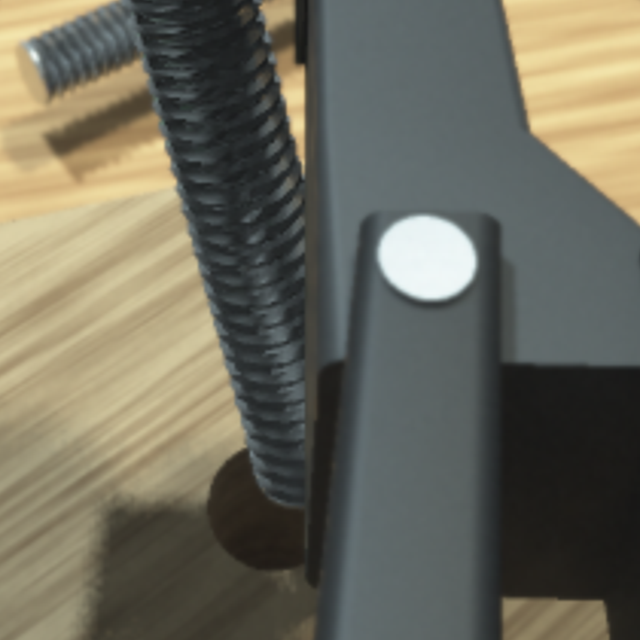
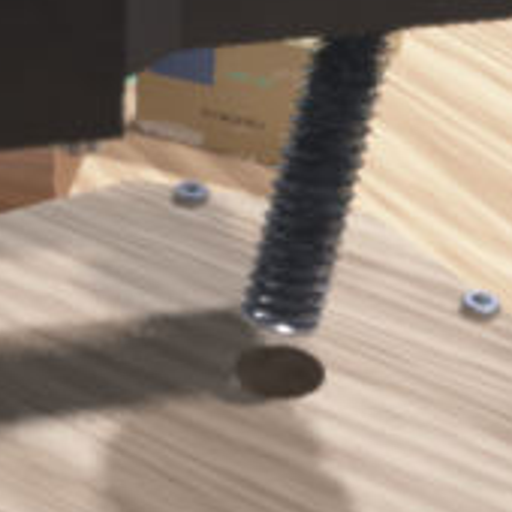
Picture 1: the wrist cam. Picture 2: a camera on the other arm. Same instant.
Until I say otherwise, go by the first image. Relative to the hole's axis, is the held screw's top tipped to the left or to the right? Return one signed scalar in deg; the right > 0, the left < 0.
-15

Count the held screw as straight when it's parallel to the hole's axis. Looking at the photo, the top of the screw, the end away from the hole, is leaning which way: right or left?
left

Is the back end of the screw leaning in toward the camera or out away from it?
away

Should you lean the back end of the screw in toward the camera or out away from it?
toward
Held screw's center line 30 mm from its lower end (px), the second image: [346, 65]
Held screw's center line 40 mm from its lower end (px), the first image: [202, 36]
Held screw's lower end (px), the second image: [278, 323]
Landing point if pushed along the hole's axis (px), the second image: [271, 389]
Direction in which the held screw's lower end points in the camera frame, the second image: [-0.24, 0.92, 0.30]
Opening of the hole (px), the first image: [272, 504]
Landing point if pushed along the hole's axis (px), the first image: [310, 531]
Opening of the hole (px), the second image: [279, 371]
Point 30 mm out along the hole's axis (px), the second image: [302, 151]

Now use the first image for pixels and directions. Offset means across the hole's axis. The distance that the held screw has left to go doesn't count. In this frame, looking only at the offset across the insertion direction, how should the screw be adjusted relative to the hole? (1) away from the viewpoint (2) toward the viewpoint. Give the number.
1

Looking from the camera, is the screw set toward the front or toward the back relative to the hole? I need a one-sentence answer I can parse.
It is set toward the front.
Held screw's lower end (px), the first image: [314, 464]
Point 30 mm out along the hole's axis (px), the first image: [281, 282]

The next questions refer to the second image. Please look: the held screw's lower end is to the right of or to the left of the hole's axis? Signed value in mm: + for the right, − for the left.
-0.8

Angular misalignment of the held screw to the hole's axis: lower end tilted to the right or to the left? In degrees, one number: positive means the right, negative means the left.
-9

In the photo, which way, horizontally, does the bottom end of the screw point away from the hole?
Left
